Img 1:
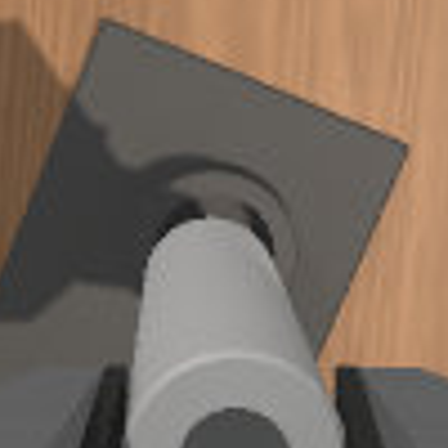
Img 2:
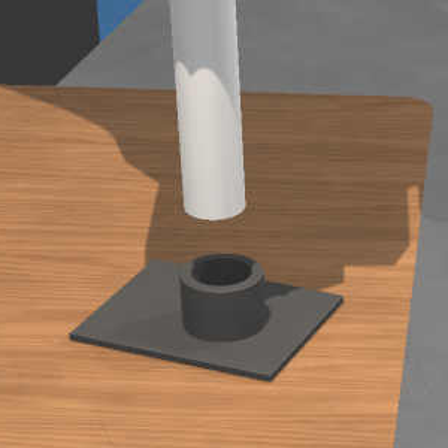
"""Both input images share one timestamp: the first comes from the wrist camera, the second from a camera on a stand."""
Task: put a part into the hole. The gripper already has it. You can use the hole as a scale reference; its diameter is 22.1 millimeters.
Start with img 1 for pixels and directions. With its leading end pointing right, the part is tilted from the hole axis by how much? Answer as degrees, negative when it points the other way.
-2
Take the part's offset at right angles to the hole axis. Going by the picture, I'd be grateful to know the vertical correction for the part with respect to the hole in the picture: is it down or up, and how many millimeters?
Up, 1.1 mm
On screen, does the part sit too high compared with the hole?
No
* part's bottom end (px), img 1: [210, 283]
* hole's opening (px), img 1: [214, 254]
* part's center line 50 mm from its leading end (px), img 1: [218, 342]
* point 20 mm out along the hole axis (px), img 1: [212, 270]
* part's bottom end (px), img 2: [214, 205]
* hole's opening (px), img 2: [221, 271]
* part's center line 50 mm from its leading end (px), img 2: [206, 74]
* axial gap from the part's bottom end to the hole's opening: 26.1 mm
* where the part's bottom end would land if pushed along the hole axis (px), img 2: [218, 271]
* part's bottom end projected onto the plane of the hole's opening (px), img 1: [212, 260]
